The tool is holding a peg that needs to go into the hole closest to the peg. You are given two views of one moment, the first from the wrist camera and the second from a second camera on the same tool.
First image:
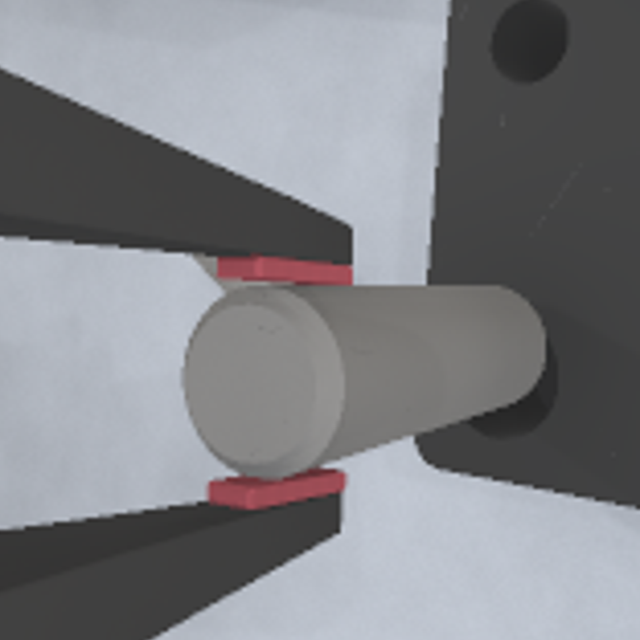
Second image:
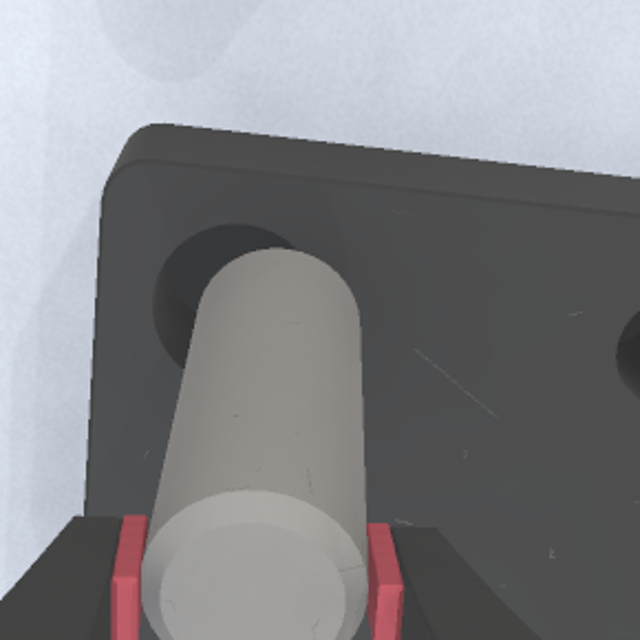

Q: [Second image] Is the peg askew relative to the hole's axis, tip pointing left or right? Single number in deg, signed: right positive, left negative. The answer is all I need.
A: 4
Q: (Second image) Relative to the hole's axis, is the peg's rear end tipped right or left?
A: Left
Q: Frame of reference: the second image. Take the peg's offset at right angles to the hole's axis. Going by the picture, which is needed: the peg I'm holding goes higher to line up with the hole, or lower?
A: higher
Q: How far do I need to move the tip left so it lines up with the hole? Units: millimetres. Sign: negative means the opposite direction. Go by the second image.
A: 5.2
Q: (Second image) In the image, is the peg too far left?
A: No
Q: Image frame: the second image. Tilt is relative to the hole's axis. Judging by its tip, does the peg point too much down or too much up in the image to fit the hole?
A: up
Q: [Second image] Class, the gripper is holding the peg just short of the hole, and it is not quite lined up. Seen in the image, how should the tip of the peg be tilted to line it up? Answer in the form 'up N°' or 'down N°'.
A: down 8°
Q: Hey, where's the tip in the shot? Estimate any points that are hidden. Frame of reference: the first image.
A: (492, 345)
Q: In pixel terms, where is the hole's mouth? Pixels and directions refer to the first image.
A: (502, 376)
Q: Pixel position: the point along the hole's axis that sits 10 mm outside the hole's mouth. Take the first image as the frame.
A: (470, 378)
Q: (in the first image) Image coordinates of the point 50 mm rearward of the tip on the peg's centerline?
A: (325, 371)
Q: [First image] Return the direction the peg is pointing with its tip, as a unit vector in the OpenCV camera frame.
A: [0.39, -0.01, 0.92]
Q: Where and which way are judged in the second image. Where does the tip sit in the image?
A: (279, 320)
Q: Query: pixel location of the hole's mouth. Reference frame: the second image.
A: (237, 308)
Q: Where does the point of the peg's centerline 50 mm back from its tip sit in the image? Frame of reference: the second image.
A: (260, 521)
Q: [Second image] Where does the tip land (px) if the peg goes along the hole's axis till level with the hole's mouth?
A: (278, 312)
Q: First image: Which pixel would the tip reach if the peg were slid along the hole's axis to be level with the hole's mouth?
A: (504, 345)
